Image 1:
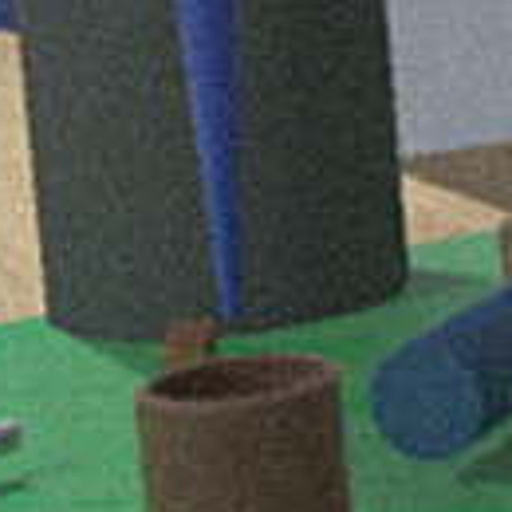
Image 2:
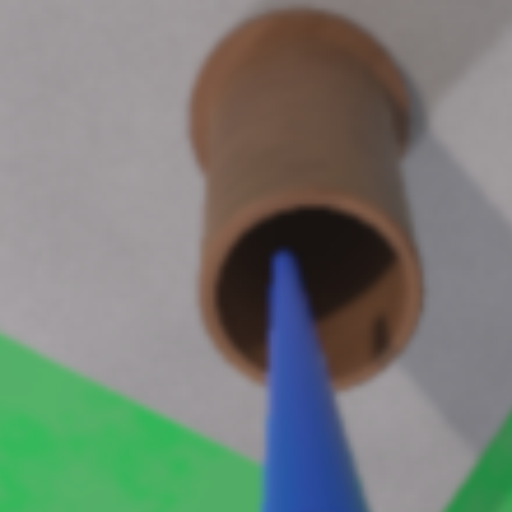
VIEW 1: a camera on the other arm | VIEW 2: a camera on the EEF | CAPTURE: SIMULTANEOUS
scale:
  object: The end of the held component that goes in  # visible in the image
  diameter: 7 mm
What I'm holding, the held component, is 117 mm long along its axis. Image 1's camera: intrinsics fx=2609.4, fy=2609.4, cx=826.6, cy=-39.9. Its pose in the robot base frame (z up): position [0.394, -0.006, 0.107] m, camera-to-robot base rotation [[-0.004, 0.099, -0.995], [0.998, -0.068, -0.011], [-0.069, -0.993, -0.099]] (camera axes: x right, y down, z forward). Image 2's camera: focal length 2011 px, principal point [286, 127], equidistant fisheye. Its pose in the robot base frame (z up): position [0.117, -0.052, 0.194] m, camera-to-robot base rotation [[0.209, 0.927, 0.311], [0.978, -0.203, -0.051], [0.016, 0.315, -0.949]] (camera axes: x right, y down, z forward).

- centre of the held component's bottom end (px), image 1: [232, 316]
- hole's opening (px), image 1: [237, 378]
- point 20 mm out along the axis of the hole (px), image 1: [215, 146]
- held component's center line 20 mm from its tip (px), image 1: [215, 90]
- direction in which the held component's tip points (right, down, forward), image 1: [0.04, 0.99, 0.14]
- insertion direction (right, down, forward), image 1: [0.07, 0.99, 0.10]
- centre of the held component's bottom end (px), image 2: [284, 262]
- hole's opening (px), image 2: [311, 295]
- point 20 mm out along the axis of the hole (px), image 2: [319, 413]
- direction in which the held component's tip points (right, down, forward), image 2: [-0.05, -0.35, 0.94]
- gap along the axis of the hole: 4 mm
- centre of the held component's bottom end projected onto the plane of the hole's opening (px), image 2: [283, 240]
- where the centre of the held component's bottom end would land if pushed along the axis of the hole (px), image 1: [236, 364]

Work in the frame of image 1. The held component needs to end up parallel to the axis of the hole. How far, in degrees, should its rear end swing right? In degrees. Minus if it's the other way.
-1

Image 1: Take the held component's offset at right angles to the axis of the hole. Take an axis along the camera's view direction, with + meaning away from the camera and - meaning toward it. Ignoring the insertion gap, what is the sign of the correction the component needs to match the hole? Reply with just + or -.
-

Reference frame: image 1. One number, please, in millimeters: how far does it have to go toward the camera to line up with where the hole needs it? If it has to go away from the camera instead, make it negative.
+5 mm

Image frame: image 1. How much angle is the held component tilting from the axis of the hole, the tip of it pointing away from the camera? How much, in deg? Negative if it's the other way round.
3

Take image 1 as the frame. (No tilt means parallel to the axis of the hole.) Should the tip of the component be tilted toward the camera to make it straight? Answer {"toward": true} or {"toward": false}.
{"toward": true}
